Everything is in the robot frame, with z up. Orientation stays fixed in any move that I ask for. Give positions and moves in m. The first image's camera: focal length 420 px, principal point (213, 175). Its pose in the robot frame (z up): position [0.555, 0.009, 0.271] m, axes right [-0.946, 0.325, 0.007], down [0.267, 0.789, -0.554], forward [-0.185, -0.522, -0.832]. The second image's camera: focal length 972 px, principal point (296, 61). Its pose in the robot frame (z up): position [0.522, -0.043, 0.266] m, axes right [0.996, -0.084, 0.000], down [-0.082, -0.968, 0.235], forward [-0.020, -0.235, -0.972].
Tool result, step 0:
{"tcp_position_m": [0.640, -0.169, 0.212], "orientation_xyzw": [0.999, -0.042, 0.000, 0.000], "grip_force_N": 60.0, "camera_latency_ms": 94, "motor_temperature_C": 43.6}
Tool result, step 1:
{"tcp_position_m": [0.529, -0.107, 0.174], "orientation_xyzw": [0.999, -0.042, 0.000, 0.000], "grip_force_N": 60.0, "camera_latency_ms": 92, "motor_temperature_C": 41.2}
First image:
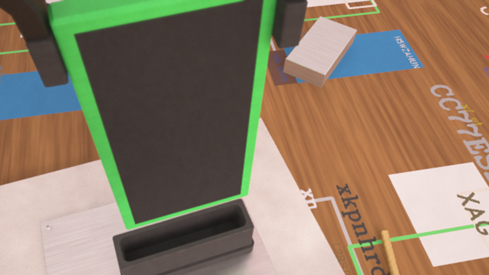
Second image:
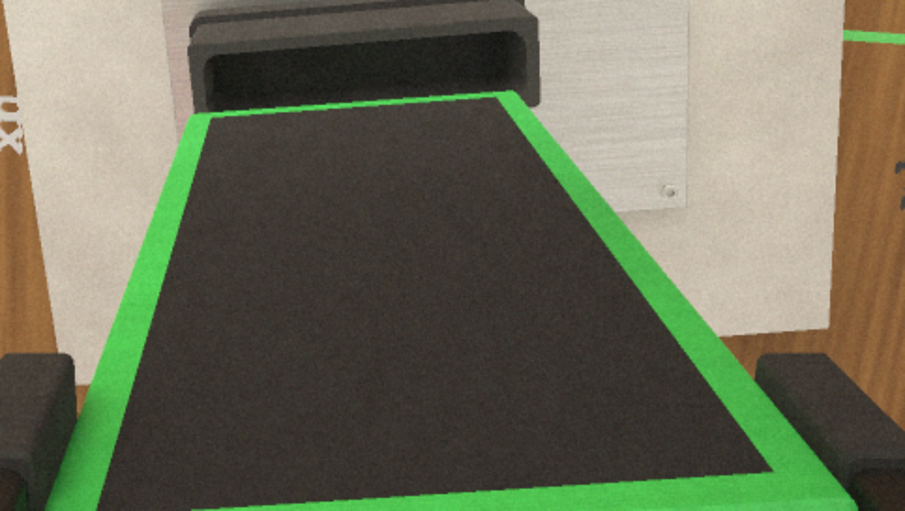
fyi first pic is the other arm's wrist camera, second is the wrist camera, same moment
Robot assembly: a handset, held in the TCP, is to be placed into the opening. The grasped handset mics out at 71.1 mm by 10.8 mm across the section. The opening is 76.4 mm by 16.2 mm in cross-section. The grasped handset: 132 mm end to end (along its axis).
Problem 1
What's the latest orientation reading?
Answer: [0.999, -0.042, 0.000, 0.000]
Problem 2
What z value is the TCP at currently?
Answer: 0.174 m
